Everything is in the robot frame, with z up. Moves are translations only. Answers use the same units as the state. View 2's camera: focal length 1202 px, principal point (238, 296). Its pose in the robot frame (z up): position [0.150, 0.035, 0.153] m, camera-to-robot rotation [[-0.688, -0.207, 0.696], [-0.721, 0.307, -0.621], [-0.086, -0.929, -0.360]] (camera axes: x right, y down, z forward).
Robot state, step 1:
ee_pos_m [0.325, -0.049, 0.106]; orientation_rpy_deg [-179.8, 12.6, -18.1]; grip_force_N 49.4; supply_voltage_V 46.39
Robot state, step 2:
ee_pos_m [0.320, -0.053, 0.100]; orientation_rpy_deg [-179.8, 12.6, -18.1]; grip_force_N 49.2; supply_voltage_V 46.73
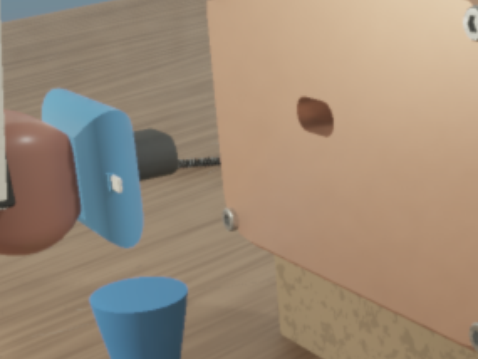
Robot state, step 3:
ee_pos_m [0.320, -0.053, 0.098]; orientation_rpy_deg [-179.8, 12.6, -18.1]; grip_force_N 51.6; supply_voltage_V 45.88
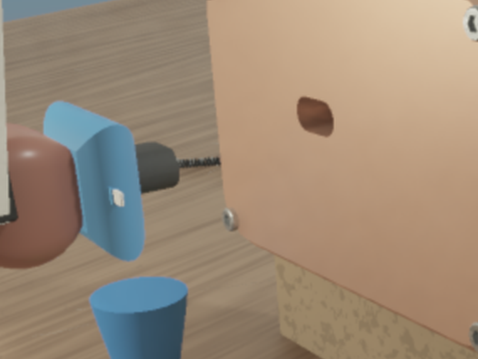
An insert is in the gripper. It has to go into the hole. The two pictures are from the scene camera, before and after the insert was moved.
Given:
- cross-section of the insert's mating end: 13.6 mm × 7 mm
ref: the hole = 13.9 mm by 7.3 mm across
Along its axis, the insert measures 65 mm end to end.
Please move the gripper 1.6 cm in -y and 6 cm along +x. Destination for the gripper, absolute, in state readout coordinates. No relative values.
[0.380, -0.069, 0.098]
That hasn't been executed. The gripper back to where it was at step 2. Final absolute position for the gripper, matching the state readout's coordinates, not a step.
[0.320, -0.053, 0.100]
